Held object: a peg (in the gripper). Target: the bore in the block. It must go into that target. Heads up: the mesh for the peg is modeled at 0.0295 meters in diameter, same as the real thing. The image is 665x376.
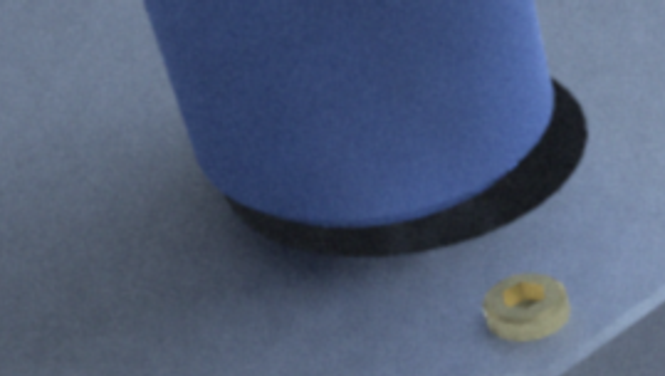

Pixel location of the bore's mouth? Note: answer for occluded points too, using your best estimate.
[406, 149]

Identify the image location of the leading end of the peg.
[380, 138]

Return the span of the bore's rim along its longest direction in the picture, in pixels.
370

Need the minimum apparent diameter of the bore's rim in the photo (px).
197

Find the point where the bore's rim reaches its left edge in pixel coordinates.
[221, 185]

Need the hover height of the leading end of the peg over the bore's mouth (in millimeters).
1.4

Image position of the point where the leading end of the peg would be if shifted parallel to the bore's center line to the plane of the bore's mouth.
[384, 152]

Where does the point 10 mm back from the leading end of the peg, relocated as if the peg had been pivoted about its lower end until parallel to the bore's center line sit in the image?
[352, 31]

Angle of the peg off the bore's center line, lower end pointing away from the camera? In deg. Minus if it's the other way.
0
